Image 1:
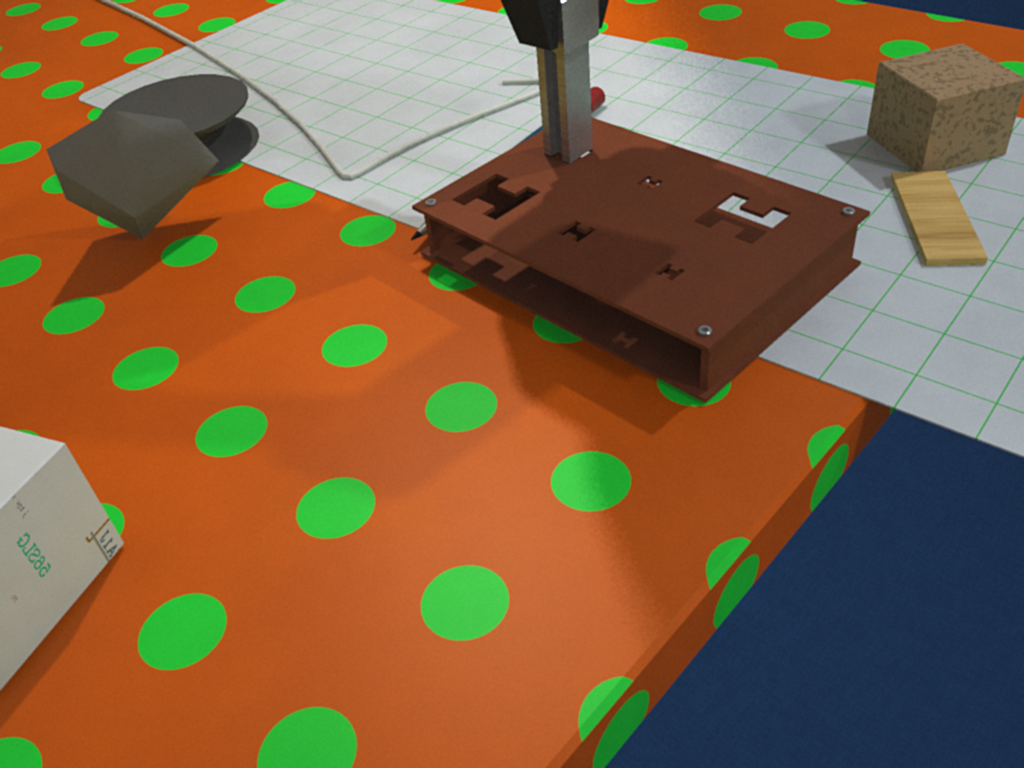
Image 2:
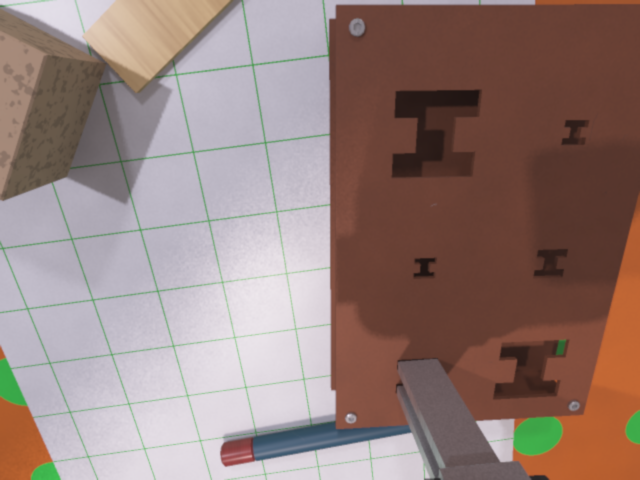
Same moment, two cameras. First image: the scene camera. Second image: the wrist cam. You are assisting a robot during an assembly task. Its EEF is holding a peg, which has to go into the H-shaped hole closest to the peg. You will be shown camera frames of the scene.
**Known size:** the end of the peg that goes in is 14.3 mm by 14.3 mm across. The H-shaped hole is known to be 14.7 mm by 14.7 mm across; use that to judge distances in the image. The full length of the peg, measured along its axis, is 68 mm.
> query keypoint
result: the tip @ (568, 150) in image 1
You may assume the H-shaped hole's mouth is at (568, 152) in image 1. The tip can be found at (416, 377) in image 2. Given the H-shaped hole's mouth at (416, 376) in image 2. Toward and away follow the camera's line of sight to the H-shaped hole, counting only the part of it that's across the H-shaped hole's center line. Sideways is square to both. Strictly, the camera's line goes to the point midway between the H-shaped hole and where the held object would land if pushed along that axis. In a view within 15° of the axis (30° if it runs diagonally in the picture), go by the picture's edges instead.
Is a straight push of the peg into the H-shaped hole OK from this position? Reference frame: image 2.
Yes. It's lined up and straight, so guide it straight in.
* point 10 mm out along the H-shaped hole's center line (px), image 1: (567, 130)
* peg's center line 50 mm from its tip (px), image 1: (561, 33)
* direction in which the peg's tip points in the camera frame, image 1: [0.09, 0.72, 0.69]
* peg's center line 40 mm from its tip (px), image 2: (462, 468)
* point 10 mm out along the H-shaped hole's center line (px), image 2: (424, 395)
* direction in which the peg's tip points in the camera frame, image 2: [-0.09, -0.30, 0.95]
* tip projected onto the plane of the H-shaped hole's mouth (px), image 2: (416, 376)
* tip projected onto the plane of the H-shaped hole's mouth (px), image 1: (568, 152)
